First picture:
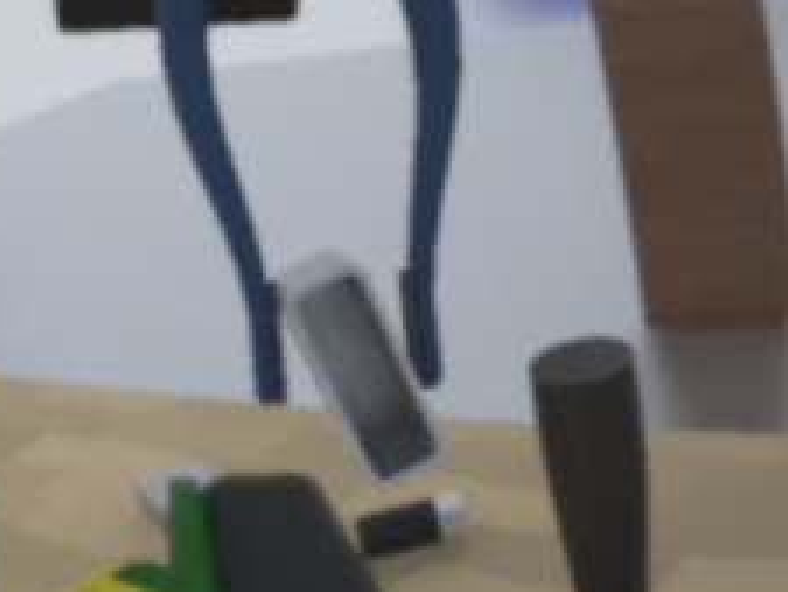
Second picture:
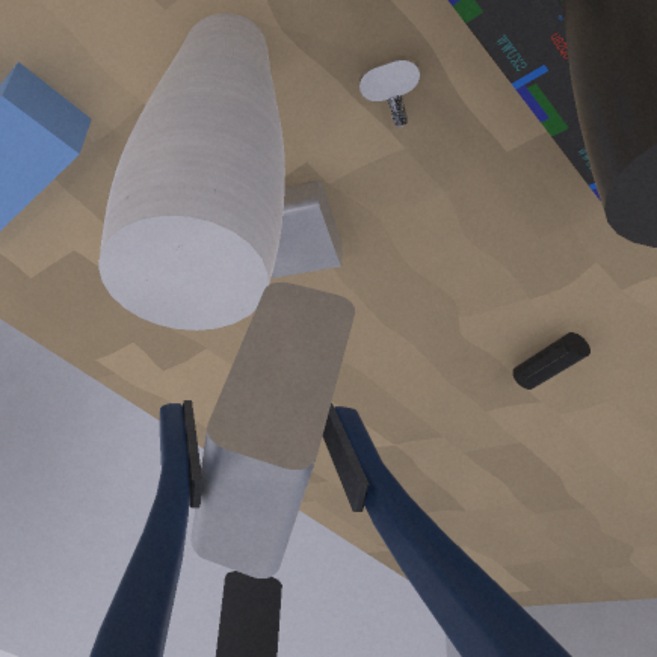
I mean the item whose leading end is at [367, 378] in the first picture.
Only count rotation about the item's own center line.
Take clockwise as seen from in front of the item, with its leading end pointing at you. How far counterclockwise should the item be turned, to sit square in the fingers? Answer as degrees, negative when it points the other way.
-21
